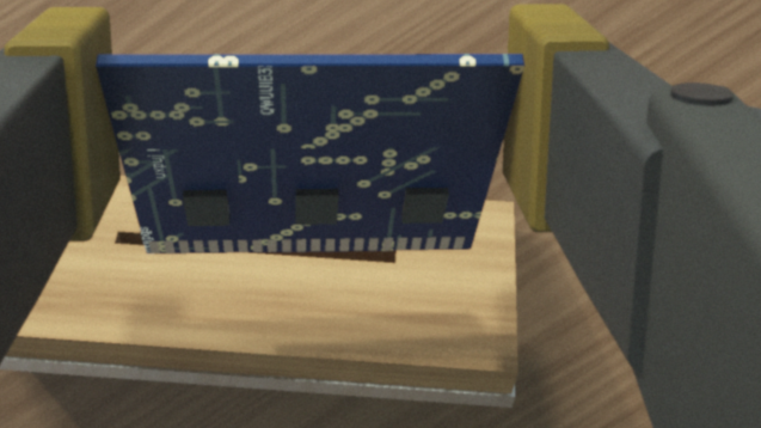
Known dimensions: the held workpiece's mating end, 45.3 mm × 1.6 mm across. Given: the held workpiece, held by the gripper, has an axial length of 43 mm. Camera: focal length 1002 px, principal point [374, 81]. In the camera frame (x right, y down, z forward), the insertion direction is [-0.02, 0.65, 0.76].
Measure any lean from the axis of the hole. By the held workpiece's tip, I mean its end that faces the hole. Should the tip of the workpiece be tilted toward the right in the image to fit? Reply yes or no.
yes

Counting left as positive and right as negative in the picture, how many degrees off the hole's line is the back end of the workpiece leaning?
-2°

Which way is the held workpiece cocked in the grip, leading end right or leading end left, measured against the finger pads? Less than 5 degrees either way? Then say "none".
none

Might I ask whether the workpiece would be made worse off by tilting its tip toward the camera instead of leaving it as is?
No

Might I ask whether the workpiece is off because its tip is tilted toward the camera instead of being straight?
No

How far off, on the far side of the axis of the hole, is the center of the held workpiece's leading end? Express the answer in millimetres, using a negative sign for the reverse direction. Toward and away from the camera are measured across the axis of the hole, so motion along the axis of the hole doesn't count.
-13.6

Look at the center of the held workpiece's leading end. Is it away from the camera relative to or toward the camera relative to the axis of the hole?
Toward

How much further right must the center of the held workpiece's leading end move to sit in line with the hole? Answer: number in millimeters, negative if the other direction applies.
-8.3

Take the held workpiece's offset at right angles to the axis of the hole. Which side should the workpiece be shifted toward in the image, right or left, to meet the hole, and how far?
Left, 8.3 mm

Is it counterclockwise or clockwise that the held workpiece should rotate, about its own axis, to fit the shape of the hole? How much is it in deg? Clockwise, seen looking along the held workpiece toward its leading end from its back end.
Clockwise, 7 degrees

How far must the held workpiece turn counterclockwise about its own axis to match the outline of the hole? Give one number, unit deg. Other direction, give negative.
-7

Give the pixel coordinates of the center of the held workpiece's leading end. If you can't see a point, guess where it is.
[310, 247]

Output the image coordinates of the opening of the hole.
[255, 247]

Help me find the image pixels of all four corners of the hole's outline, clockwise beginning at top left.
[117, 231], [396, 250], [395, 263], [114, 243]

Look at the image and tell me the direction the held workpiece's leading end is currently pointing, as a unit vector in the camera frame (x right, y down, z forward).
[-0.06, 0.60, 0.80]

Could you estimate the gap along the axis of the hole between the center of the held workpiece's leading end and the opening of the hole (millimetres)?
20.2 mm

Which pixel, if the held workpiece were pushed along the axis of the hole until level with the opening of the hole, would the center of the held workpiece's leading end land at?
[314, 316]
